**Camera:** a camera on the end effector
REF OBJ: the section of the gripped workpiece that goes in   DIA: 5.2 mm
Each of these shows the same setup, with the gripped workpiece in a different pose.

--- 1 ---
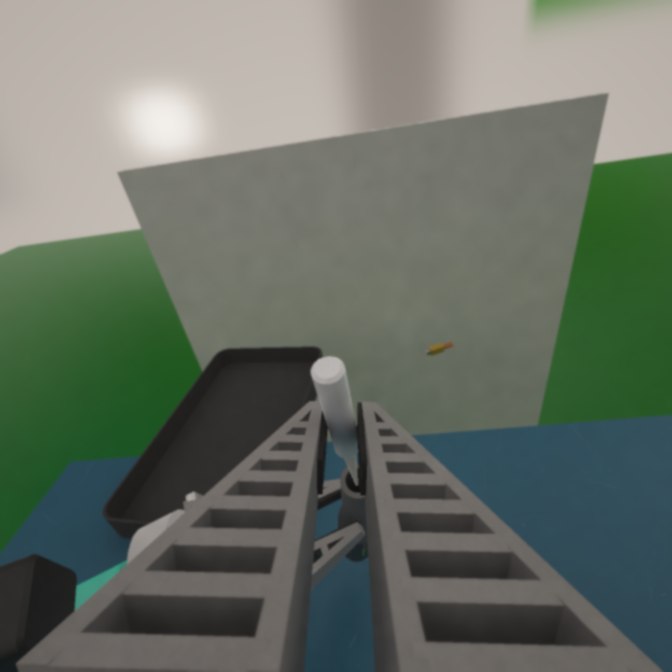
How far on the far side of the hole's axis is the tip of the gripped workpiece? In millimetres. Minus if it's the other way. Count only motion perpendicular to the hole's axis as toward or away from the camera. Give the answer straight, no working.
-6

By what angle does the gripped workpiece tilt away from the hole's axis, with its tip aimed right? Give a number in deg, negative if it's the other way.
6

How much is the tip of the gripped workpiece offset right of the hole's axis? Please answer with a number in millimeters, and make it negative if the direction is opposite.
0

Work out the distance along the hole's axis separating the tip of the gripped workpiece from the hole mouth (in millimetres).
12

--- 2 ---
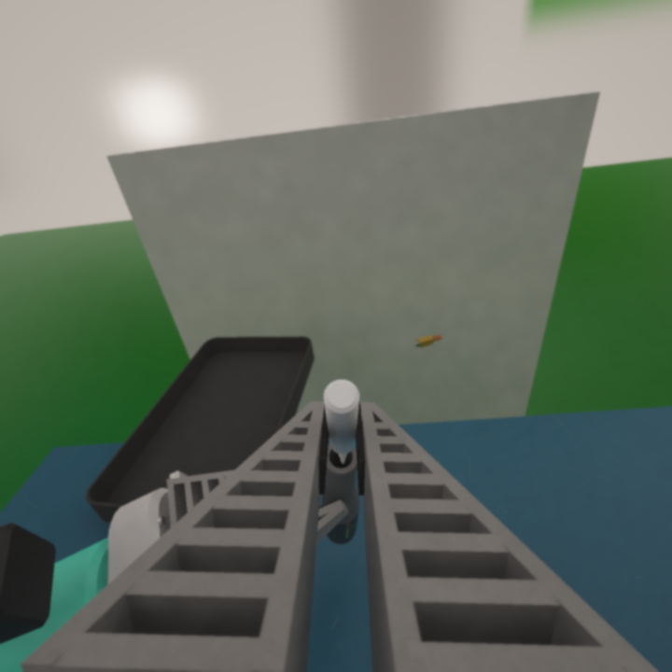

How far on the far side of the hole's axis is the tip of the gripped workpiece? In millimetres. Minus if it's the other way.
-5

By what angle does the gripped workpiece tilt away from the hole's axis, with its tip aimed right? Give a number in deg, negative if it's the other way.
1

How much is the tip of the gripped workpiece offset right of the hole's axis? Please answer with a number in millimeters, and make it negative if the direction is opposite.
1

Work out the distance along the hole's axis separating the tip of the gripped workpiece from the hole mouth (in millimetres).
5

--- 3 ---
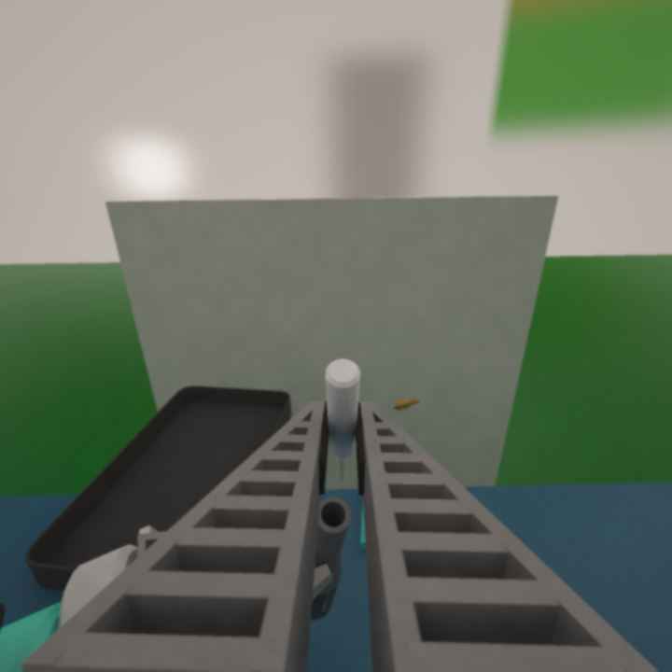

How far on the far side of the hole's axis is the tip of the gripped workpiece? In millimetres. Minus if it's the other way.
5

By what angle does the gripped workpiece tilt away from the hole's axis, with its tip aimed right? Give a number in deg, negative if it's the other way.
4

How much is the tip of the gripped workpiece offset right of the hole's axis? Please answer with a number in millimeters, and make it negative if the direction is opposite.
1

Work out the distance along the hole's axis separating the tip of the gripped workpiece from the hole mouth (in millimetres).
19

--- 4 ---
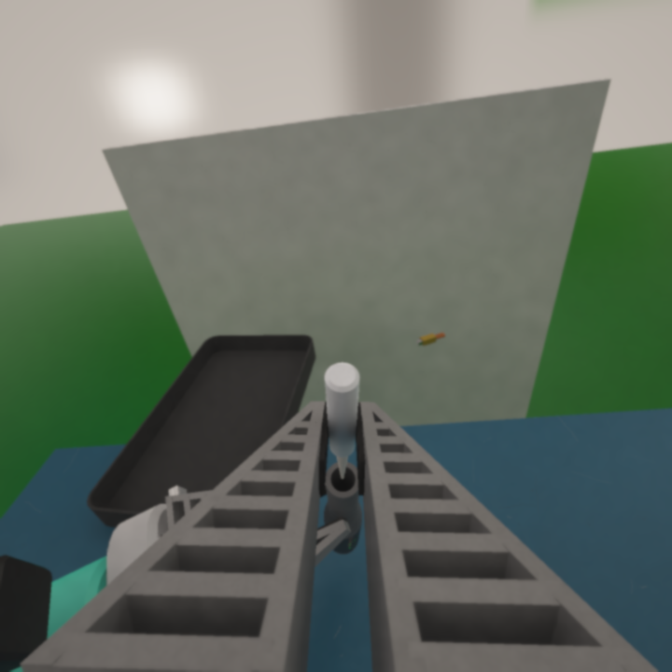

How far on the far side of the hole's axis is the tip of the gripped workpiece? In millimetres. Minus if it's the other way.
-2

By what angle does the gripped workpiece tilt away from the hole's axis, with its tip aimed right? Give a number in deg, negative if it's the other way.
0

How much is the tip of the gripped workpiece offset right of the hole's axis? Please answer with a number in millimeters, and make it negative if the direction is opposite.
0

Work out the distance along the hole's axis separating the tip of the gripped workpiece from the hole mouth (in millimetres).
7

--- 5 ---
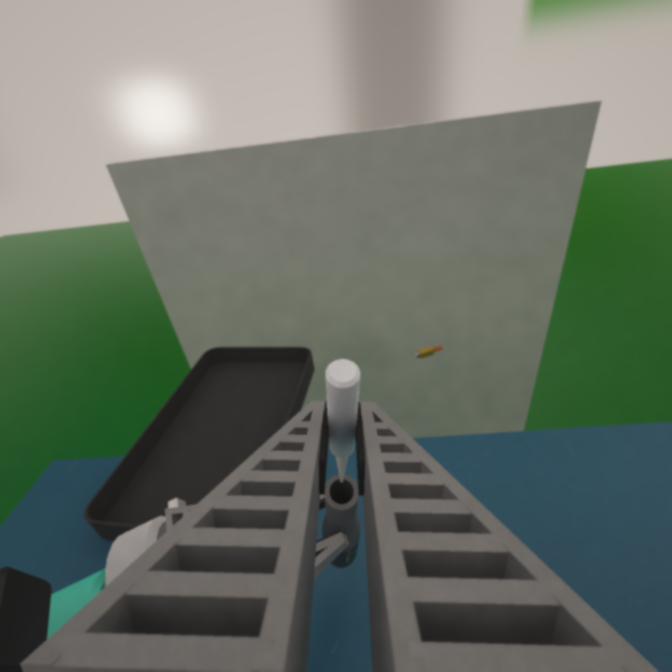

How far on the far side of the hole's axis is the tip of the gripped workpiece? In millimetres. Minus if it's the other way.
0

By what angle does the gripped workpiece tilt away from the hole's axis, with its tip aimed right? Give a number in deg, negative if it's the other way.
0

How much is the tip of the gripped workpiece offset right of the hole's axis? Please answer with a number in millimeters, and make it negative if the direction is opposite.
0

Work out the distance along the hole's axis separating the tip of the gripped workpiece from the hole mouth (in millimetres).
13

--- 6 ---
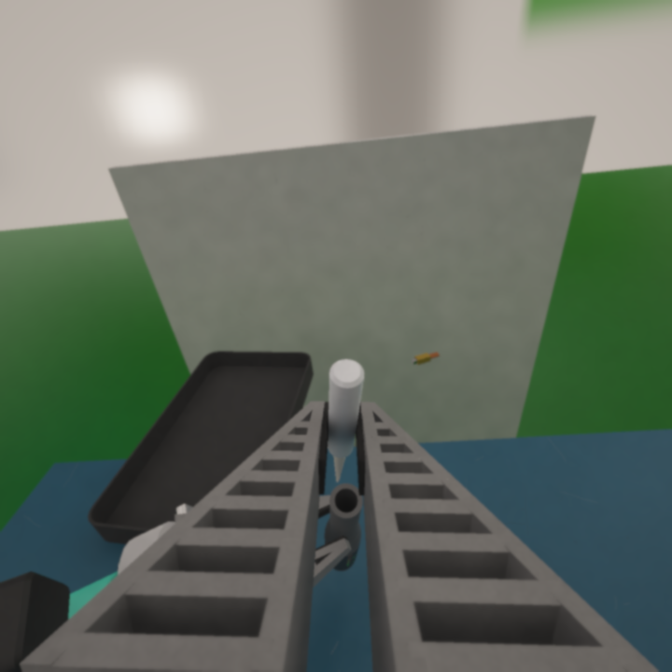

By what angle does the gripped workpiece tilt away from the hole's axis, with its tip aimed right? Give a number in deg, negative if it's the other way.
-1

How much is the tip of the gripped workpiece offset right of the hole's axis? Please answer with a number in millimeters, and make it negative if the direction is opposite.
-4

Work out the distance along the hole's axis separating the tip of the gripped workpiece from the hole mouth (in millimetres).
25

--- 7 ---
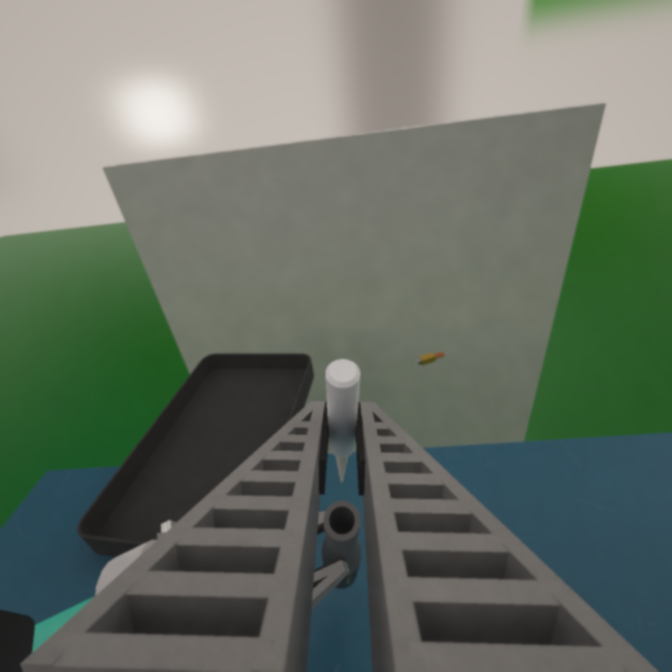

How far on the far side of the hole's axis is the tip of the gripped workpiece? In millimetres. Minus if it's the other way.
12

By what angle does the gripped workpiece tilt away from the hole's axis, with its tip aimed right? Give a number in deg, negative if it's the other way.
0

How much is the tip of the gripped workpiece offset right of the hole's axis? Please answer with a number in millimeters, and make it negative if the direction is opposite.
0

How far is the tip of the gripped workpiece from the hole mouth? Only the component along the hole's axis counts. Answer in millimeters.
Hard to tell from nearly end-on: about 7 to 25 mm. A look from the side would help.

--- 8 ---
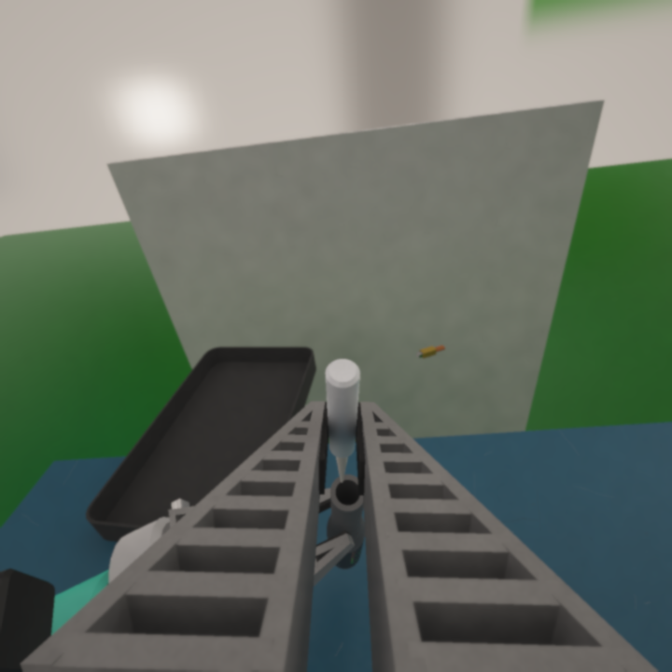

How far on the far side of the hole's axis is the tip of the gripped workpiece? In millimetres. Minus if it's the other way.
1

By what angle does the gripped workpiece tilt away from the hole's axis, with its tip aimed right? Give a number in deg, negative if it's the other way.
0

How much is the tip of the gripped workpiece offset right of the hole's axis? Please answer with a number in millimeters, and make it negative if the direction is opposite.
-3

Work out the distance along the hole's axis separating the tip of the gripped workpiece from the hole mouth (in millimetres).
12
